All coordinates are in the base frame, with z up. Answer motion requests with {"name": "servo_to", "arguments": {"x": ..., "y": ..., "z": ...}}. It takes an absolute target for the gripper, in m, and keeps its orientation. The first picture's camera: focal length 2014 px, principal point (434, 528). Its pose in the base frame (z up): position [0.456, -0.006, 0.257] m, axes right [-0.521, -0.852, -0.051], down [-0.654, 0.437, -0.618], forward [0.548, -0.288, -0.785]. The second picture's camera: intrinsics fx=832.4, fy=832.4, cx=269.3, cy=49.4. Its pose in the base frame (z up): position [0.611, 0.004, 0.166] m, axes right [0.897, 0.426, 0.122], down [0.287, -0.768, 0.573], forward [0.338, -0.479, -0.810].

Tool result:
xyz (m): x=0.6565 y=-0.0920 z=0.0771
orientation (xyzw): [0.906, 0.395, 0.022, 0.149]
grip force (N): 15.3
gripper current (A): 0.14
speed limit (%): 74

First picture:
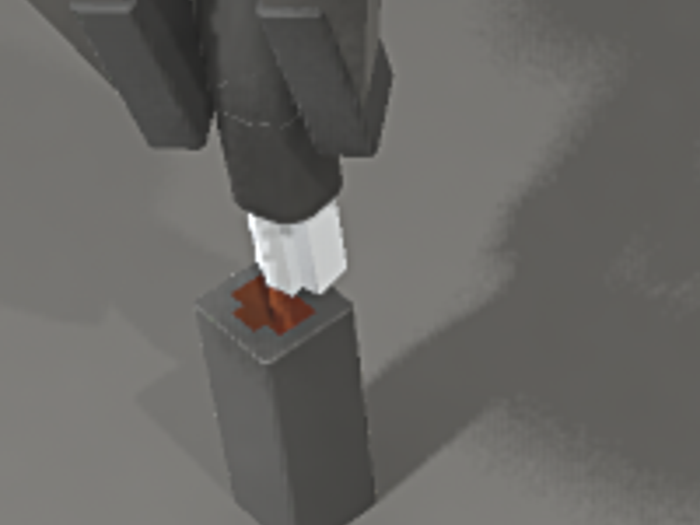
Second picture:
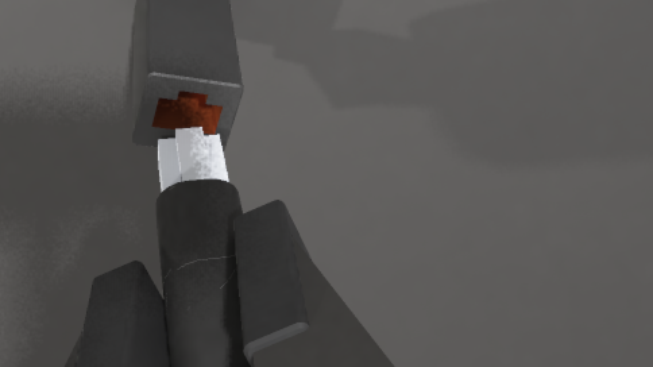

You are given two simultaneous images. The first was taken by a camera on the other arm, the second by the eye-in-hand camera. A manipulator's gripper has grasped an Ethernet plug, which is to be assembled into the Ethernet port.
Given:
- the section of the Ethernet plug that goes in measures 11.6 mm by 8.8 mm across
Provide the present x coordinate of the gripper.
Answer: 0.6565 m

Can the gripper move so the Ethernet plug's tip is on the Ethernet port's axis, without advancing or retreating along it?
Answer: {"name": "servo_to", "arguments": {"x": 0.6534, "y": -0.0851, "z": 0.0771}}
